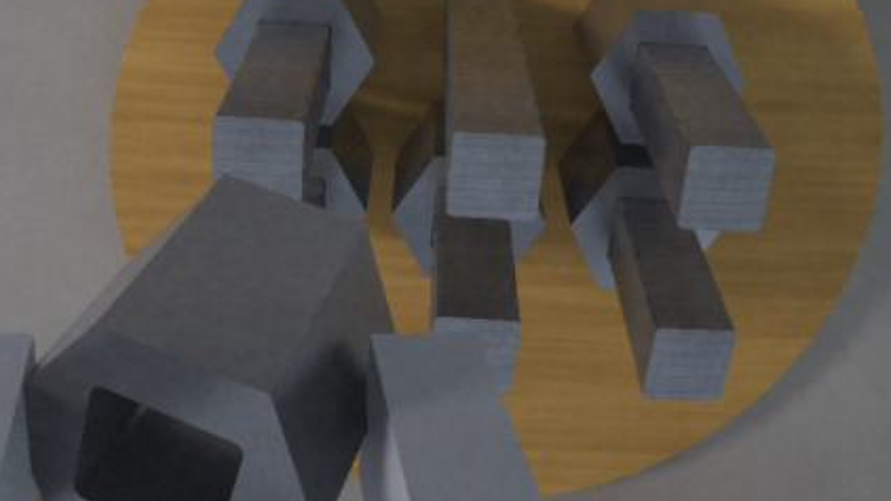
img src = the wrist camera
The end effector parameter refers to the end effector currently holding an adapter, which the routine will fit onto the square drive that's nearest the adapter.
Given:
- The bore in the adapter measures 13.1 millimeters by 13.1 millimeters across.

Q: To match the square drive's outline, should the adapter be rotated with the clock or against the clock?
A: against

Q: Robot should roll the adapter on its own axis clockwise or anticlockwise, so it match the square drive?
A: anticlockwise

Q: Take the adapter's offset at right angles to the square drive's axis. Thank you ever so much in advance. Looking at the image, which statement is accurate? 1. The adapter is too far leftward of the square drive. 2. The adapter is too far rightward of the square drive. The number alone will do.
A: 2

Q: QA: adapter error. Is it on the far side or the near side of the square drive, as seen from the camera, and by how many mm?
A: Near side, 8 mm

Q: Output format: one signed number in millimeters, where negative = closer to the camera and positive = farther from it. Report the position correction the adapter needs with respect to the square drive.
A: 8

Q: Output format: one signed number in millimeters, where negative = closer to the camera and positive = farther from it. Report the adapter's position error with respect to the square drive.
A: -8

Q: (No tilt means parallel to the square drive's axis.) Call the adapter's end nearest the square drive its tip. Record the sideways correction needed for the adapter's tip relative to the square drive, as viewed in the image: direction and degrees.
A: Left, 10.2°

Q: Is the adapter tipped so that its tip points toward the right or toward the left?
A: Its tip points toward the right.

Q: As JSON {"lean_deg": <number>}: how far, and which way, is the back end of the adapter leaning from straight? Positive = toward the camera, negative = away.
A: {"lean_deg": -3.9}
